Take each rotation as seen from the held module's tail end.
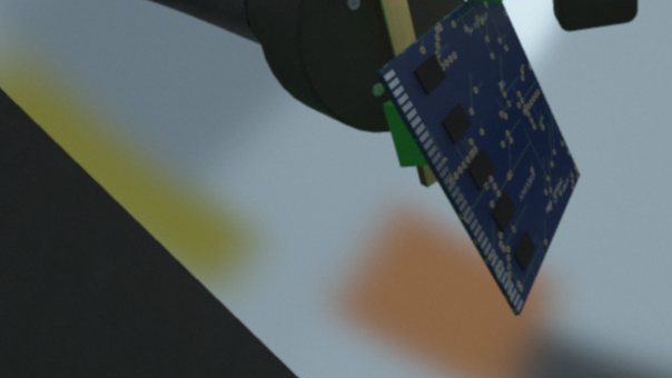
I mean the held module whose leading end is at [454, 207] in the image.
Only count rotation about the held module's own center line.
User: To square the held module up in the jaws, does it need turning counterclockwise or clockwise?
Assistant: Counterclockwise
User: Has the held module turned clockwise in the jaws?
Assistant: Yes
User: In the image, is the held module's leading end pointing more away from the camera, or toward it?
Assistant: Toward
